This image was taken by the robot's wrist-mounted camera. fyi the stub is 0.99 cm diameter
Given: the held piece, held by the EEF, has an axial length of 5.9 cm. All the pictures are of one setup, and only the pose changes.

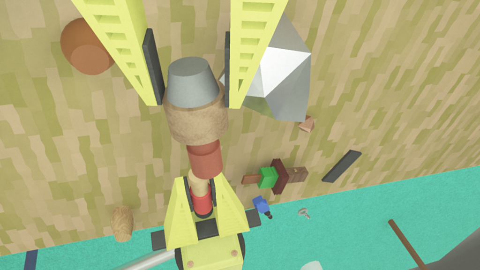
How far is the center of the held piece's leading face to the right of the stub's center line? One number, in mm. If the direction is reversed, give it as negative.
5.5
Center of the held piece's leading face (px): [207, 167]
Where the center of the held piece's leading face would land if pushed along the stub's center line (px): [208, 172]
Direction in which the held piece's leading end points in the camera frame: [0.06, 0.76, 0.65]

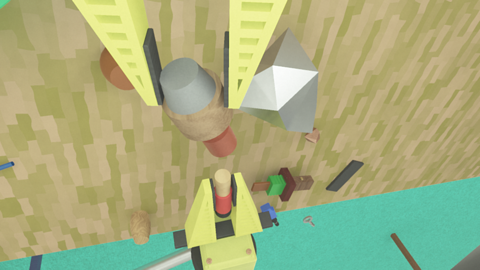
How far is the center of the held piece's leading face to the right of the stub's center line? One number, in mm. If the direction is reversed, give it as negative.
0.2
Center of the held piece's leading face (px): [222, 144]
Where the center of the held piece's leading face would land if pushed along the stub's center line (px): [222, 171]
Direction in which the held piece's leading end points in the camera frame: [0.24, 0.49, 0.84]

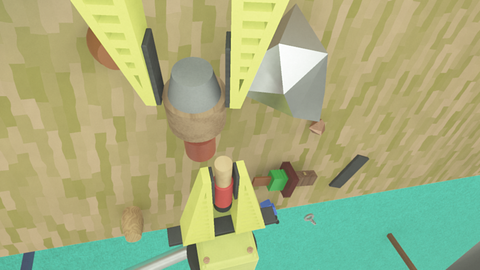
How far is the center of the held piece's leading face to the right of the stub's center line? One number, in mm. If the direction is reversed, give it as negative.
-12.0
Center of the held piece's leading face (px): [200, 149]
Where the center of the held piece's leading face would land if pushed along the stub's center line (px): [201, 153]
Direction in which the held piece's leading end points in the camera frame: [-0.05, 0.55, 0.83]
